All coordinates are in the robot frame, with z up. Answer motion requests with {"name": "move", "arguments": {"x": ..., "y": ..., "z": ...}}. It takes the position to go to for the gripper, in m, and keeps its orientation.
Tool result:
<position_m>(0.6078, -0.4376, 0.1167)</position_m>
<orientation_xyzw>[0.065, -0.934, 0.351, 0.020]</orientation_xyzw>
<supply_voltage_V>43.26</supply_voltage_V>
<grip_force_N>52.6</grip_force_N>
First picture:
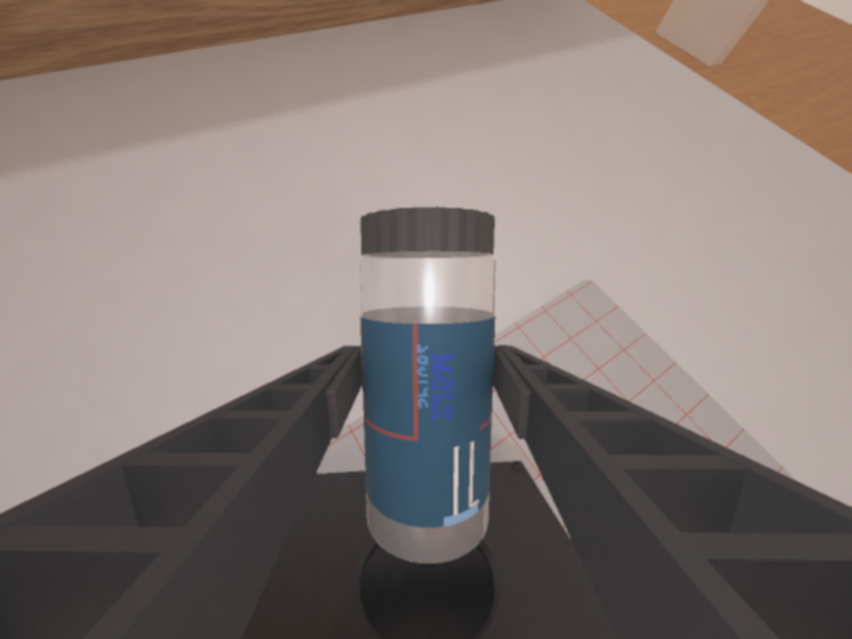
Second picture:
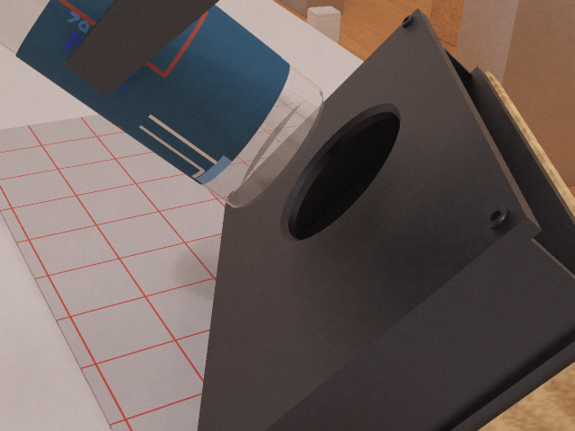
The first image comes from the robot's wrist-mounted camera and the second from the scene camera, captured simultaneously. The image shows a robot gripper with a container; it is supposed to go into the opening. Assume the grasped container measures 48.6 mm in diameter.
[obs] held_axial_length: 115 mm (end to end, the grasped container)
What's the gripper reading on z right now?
0.1167
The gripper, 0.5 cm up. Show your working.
Now at (0.6078, -0.4376, 0.1167)
Move by (0.0000, 0.0000, 0.0050)
x: 0.6078 + 0.0000 = 0.6078
y: -0.4376 + 0.0000 = -0.4376
z: 0.1167 + 0.0050 = 0.1217
=> {"name": "move", "arguments": {"x": 0.6078, "y": -0.4376, "z": 0.1217}}
